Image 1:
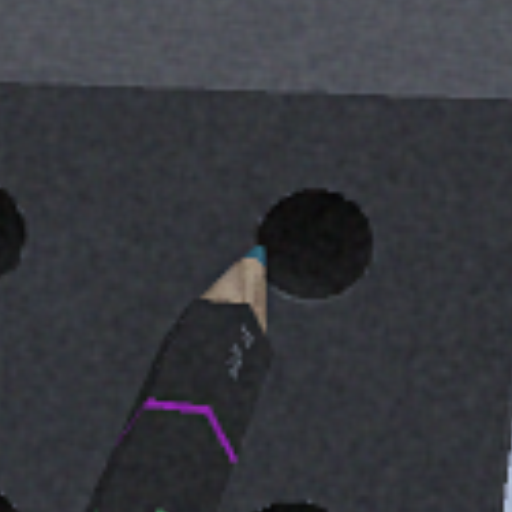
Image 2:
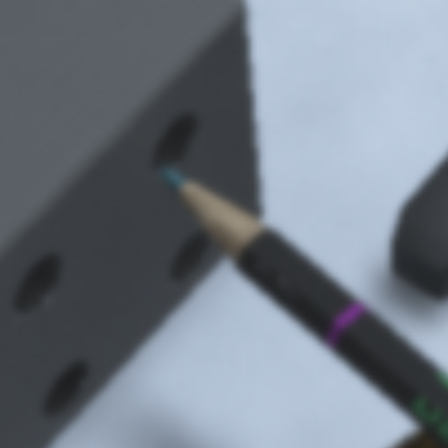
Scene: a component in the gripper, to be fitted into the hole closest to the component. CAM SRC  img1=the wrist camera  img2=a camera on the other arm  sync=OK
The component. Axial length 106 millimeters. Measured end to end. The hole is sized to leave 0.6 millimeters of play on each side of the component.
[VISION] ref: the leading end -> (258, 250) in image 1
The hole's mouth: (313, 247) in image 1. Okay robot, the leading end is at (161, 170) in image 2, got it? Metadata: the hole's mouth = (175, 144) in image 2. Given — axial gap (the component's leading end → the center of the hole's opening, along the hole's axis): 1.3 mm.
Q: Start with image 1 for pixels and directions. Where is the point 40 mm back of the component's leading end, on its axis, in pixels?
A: (174, 455)
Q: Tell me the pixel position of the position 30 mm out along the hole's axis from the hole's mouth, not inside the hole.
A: (311, 396)
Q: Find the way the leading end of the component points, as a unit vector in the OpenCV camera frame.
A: [0.26, -0.54, 0.80]
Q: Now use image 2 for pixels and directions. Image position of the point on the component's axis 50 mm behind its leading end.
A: (400, 371)
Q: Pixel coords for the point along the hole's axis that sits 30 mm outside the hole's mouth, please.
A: (332, 244)
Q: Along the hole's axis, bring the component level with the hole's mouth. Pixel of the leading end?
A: (154, 165)
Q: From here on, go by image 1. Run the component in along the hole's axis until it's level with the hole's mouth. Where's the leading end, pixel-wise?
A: (258, 244)
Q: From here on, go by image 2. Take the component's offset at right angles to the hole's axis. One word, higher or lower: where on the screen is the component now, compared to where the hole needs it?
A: lower
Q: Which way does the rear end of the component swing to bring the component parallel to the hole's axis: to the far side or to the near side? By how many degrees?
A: far side, 3 degrees
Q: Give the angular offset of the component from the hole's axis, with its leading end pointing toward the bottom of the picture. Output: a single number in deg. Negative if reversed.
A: -7
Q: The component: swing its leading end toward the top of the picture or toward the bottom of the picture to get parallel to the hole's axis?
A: down
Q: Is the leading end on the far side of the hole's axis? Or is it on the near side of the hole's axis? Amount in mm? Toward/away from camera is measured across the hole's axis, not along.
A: near side, 2.3 mm
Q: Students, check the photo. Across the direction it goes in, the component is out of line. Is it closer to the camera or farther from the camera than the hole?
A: Closer
